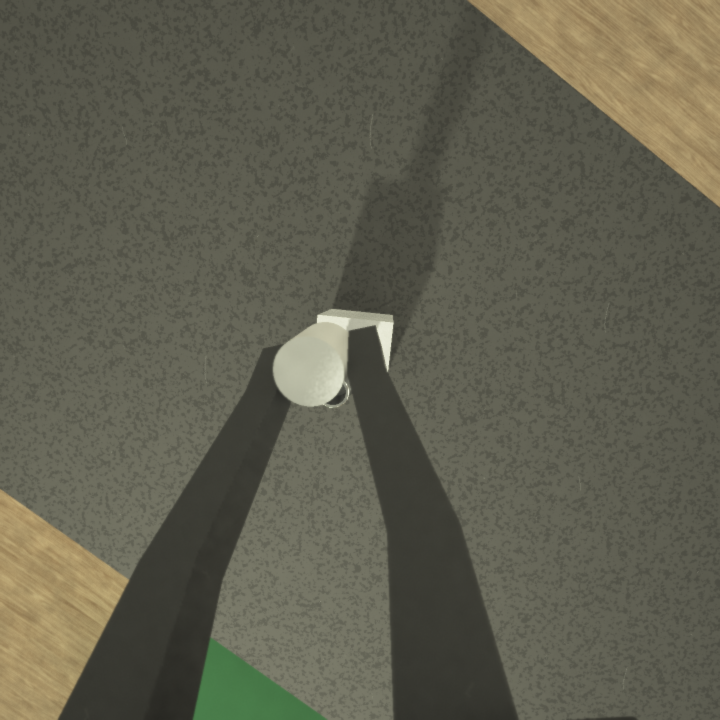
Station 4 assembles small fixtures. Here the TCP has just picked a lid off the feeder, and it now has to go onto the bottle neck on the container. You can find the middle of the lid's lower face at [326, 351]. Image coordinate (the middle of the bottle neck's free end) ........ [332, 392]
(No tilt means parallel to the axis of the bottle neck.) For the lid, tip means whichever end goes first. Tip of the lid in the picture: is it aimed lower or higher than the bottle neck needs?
higher
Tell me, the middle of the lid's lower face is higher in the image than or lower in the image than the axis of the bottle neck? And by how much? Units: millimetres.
22.2 mm higher
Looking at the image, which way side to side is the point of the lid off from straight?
Right
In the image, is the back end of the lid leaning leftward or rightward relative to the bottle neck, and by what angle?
Leftward, 3°
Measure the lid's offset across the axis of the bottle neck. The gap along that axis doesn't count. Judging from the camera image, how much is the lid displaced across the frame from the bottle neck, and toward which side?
2.4 mm toward the right
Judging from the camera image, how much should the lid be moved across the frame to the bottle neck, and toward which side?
2.4 mm toward the left
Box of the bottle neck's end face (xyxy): [316, 376, 348, 407]
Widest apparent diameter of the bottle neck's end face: 33 px
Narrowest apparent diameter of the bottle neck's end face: 31 px
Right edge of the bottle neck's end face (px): [348, 392]
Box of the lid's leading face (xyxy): [297, 321, 356, 380]
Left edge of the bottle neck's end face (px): [316, 391]
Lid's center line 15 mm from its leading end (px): [316, 362]
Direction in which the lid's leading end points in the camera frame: [0.12, -0.24, 0.96]
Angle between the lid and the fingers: 27°
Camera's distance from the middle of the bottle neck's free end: 18.6 cm
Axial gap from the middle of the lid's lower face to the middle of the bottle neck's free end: 33.0 mm
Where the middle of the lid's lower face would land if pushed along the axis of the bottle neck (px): [337, 339]
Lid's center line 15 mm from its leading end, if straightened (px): [319, 358]
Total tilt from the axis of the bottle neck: 5°
